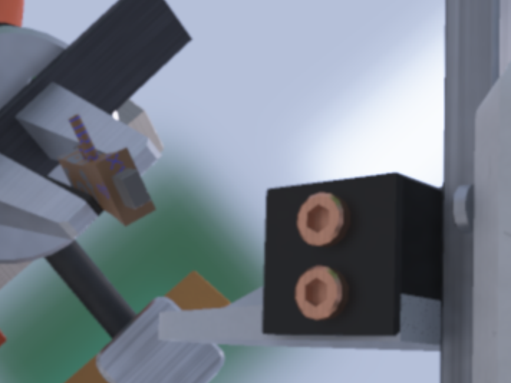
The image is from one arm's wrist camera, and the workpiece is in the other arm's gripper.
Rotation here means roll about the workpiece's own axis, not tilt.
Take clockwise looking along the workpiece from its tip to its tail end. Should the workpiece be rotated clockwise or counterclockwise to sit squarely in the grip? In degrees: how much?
14.9° counterclockwise

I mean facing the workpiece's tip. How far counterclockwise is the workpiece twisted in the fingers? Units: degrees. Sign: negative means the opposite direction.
-14.9
